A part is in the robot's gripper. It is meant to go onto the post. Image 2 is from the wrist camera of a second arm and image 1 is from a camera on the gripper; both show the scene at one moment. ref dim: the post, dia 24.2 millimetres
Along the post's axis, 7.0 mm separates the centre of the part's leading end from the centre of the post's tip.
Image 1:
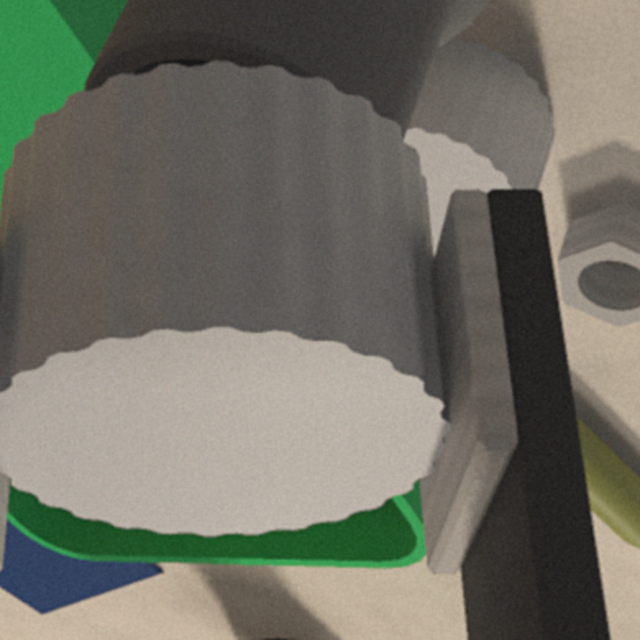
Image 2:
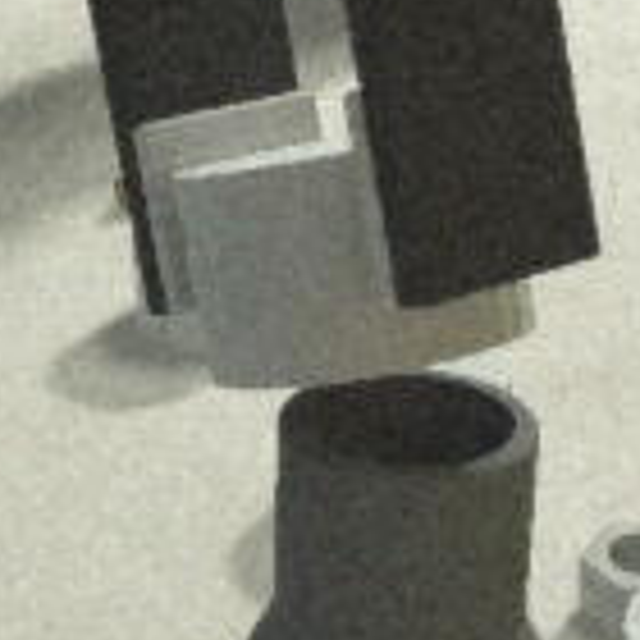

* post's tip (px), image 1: (227, 156)
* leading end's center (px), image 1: (214, 206)
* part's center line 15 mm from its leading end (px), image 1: (214, 392)
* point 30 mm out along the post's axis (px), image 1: (75, 497)
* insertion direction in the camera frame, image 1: [0.33, -0.81, 0.47]
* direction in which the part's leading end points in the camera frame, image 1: [0.00, -0.87, 0.49]
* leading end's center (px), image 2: (374, 351)
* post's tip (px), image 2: (407, 418)
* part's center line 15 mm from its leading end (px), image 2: (344, 188)
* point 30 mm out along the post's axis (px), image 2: (422, 105)
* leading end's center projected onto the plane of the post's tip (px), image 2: (371, 421)
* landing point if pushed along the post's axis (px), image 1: (246, 134)
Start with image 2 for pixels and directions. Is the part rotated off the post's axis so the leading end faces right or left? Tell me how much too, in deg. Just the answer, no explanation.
right, 13°
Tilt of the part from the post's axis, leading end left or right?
right
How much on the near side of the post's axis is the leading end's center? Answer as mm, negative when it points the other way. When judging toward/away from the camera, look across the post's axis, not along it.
+1
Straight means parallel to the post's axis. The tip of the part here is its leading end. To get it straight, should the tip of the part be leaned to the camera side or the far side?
Lean it 15° to the far side.
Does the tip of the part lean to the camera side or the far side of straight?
It leans to the camera side, by 15°.
